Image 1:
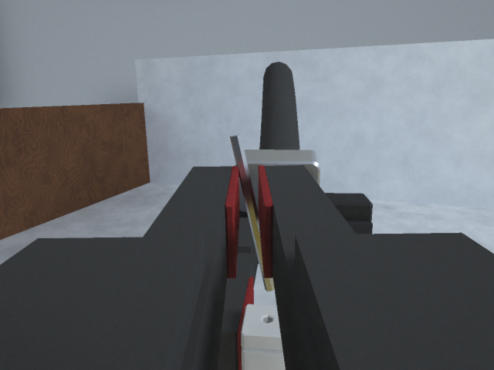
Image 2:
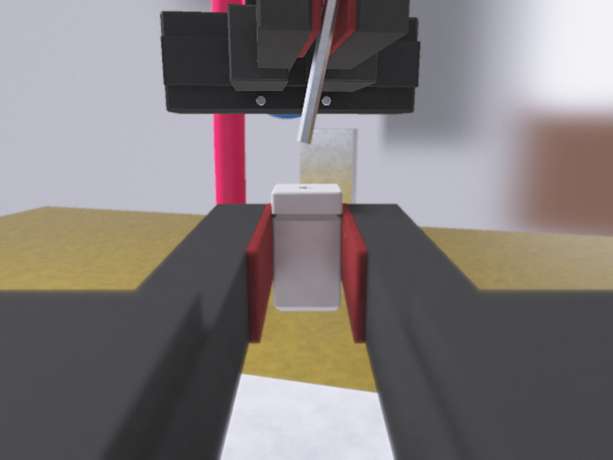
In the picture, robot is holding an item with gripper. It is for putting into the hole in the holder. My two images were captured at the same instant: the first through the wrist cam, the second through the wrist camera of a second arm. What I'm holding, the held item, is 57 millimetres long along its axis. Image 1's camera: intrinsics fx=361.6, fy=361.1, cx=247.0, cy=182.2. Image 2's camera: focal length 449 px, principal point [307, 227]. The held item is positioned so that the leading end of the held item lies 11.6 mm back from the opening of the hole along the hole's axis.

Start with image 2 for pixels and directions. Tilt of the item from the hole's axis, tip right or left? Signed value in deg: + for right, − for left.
-11.6

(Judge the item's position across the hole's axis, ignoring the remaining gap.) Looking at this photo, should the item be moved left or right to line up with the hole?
It should be moved right.

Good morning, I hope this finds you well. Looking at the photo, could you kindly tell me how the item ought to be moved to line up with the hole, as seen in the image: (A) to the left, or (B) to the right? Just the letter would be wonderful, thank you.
B

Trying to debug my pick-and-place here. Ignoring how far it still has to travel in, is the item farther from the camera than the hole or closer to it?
Closer

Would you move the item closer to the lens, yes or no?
No
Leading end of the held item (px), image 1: [270, 289]
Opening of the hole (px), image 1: [267, 319]
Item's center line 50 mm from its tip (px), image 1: [239, 154]
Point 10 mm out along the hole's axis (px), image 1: [267, 294]
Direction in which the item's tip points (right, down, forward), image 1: [0.21, 0.95, 0.23]
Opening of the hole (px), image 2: [307, 187]
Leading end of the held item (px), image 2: [303, 143]
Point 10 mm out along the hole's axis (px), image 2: [307, 149]
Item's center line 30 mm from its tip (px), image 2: [328, 20]
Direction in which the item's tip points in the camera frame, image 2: [-0.20, 0.96, 0.21]
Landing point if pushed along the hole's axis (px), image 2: [303, 188]
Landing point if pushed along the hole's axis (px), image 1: [270, 317]

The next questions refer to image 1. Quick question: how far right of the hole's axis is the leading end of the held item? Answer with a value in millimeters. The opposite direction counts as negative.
0.9
